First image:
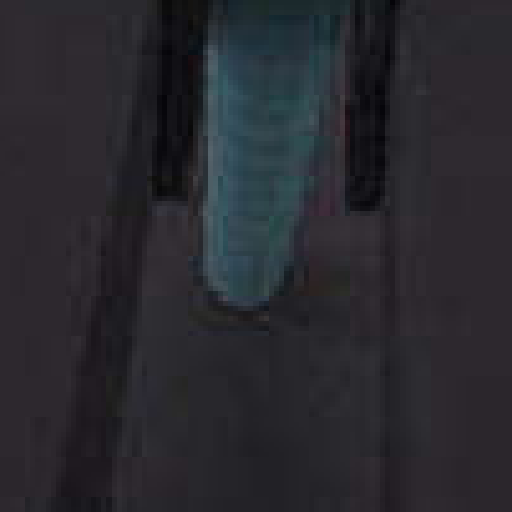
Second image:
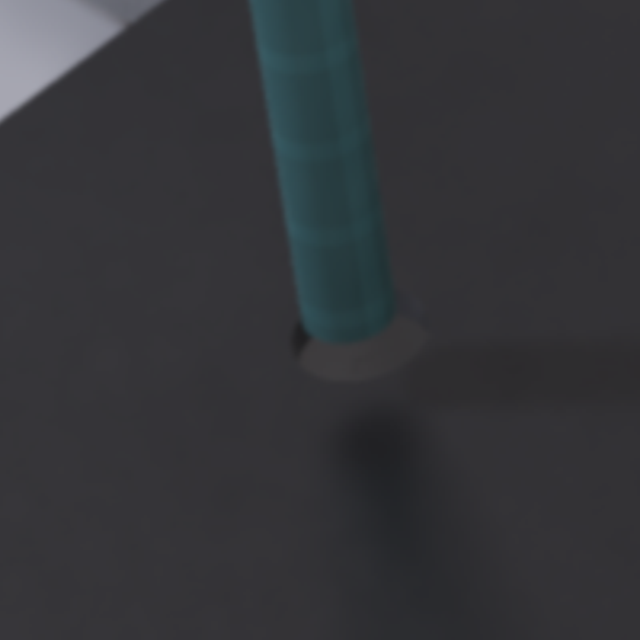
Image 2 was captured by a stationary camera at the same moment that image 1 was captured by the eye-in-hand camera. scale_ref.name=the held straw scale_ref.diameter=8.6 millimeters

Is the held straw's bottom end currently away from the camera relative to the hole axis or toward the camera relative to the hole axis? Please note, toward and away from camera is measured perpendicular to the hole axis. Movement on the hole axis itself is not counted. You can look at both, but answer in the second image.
toward

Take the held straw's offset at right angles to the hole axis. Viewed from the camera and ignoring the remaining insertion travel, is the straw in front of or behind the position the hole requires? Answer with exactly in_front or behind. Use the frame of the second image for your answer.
in_front

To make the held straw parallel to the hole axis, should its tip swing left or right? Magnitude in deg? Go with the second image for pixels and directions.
2 degrees right
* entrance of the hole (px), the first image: (247, 219)
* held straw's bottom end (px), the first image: (244, 265)
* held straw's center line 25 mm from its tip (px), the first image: (249, 227)
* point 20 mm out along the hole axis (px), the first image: (246, 191)
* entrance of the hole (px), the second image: (360, 333)
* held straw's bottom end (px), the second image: (349, 312)
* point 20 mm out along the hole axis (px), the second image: (329, 170)
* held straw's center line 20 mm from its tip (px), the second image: (323, 140)
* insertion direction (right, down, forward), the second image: [0.05, 0.84, 0.54]
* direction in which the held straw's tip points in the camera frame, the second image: [0.02, 0.85, 0.52]
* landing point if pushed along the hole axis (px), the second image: (362, 377)
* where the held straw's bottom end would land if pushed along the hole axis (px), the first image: (245, 274)

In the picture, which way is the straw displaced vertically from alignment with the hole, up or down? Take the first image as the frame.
Down

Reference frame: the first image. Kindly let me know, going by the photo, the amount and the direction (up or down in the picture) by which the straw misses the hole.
Down, 6.1 mm

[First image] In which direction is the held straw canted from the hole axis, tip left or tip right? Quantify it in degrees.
2 degrees left

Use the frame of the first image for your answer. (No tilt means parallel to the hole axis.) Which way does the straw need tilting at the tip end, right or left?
Right
